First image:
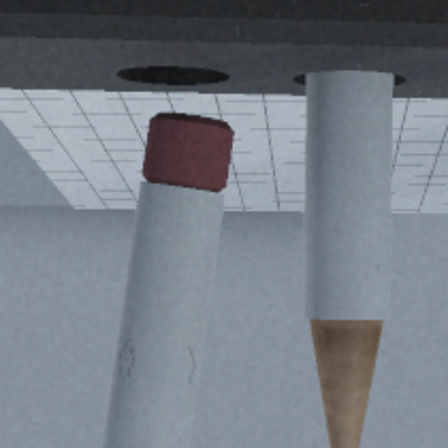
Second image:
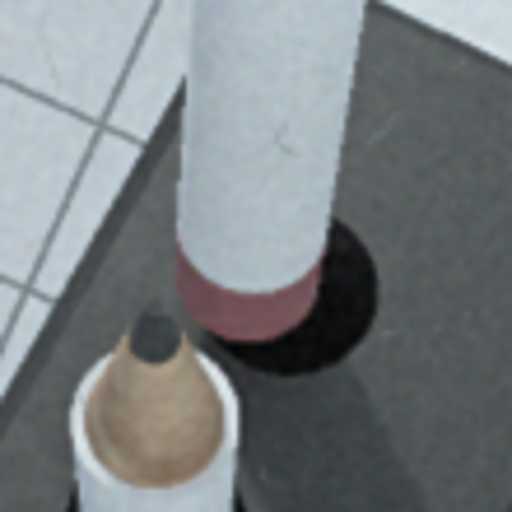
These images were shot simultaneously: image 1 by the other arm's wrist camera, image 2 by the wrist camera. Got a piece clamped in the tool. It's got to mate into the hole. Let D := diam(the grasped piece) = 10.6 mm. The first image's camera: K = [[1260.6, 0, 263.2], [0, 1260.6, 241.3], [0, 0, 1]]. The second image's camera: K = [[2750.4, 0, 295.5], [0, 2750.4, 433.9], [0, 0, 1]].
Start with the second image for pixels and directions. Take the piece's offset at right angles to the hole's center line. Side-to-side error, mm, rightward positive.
-3 mm
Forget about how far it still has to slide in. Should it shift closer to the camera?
No
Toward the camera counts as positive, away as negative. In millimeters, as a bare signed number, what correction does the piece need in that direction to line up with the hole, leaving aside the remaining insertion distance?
-1
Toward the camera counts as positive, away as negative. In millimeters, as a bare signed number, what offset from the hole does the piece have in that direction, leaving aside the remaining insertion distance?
1
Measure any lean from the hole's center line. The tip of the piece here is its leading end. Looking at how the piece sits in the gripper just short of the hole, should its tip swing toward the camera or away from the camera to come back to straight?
Its tip should swing 8° away from the camera.
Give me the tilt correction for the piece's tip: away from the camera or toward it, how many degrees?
Away from the camera, 8°
